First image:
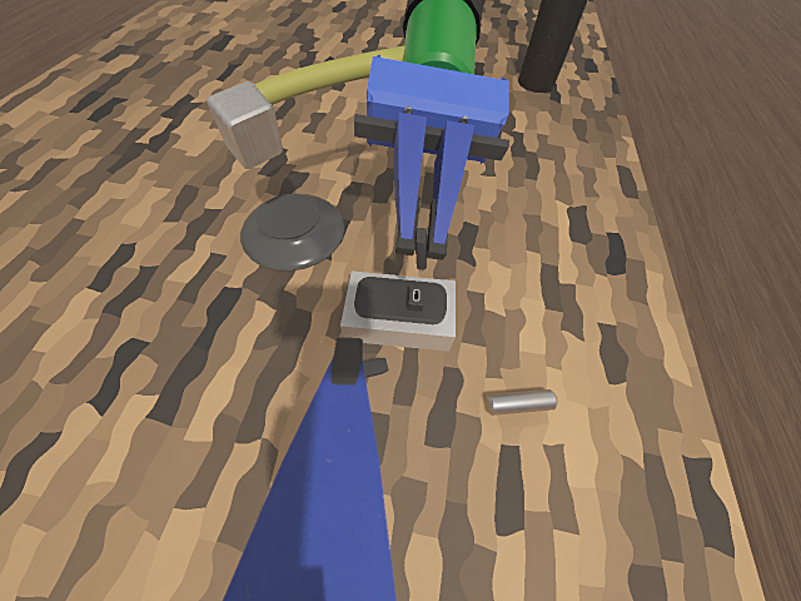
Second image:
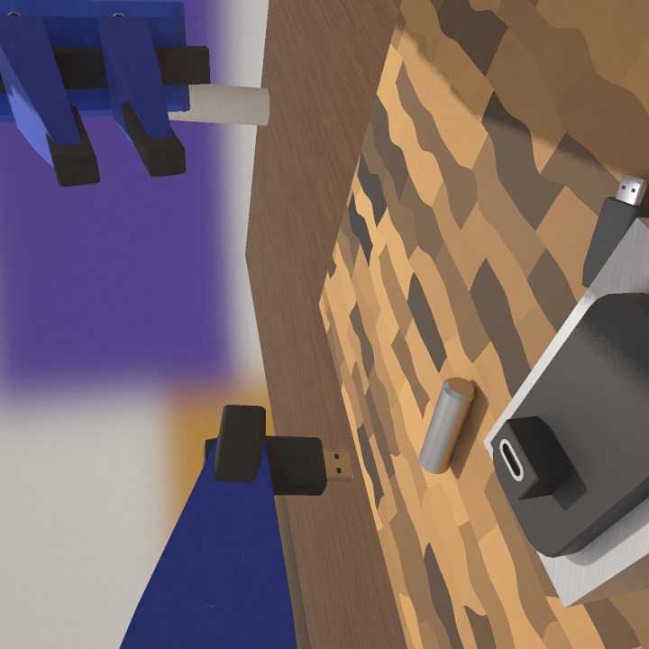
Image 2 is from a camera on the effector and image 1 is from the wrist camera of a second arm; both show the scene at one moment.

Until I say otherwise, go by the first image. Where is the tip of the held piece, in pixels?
(422, 267)

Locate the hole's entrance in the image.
(416, 295)

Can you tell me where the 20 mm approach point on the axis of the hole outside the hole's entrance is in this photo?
(418, 280)

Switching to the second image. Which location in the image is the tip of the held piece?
(349, 466)

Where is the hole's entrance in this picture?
(511, 459)

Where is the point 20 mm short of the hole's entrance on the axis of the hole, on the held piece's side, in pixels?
(439, 470)

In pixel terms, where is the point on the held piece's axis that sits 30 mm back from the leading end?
(219, 463)

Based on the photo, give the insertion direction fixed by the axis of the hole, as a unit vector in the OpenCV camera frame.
[0.96, -0.06, 0.28]

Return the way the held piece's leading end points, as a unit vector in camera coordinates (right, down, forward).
[0.95, 0.09, 0.29]

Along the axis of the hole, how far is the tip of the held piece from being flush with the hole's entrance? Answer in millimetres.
41 mm

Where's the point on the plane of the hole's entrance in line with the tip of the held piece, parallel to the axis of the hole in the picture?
(503, 445)

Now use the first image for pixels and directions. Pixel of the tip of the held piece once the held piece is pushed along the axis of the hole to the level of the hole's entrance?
(416, 299)

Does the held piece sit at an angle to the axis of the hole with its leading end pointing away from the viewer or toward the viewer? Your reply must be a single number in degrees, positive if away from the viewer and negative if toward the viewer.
6

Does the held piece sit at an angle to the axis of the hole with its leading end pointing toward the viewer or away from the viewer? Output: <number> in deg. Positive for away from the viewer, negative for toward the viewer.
6

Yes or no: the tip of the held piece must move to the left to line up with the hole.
yes

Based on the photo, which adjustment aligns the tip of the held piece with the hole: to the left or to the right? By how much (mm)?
left, 1 mm

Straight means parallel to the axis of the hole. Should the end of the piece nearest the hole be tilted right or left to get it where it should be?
left

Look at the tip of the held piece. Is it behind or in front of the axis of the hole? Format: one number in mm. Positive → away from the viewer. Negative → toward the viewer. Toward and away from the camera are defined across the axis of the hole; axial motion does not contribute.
-4

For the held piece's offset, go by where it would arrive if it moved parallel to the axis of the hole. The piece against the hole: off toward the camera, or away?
toward the camera
